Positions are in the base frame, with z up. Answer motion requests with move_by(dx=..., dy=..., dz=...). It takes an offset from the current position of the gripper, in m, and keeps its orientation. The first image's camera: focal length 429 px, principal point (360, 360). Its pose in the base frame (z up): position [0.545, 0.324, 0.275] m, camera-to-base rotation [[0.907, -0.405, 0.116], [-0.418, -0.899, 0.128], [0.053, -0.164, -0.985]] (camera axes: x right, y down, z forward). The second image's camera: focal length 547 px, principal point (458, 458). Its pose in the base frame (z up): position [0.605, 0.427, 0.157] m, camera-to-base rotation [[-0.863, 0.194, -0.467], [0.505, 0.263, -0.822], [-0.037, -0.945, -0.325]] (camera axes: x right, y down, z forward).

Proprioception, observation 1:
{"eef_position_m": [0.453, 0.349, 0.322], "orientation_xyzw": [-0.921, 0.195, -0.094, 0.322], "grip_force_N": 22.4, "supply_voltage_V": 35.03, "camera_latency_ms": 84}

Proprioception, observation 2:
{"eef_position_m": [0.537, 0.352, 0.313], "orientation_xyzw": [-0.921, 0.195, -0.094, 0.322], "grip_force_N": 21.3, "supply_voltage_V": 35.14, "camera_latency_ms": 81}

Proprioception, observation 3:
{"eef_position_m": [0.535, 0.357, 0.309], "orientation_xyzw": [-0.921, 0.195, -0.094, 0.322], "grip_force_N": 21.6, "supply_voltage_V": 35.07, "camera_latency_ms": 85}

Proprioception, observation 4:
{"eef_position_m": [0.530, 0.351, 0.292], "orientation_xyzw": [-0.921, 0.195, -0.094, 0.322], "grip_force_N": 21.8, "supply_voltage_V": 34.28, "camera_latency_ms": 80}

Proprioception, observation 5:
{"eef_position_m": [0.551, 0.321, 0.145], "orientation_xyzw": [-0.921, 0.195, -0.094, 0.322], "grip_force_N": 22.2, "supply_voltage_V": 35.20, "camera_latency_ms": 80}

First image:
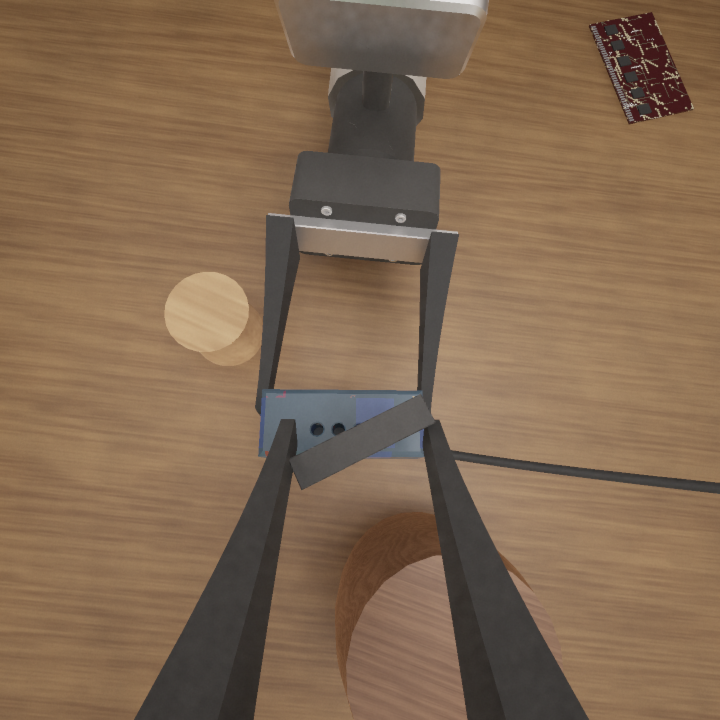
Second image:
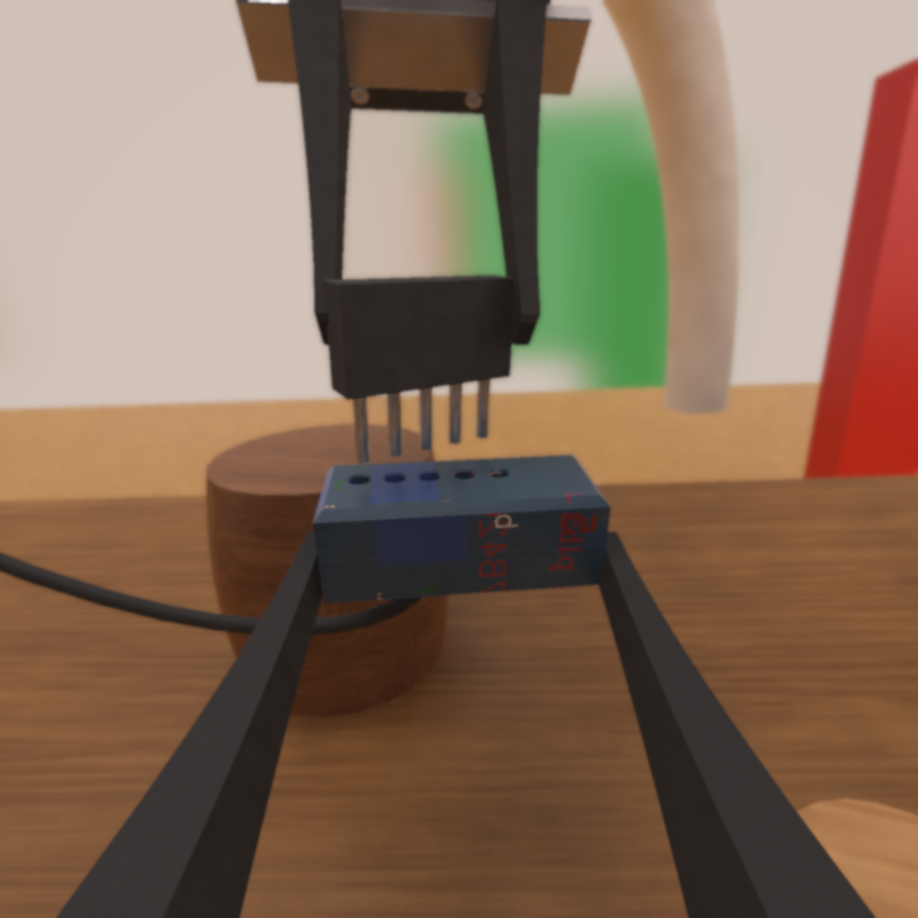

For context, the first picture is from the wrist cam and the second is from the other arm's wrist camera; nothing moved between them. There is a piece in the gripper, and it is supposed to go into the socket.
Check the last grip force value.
22.2 N
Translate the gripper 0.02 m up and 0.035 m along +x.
move_by(dx=0.035, dy=0.000, dz=0.020)
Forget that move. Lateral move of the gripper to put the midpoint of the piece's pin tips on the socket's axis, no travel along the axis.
move_by(dx=0.002, dy=0.006, dz=-0.001)
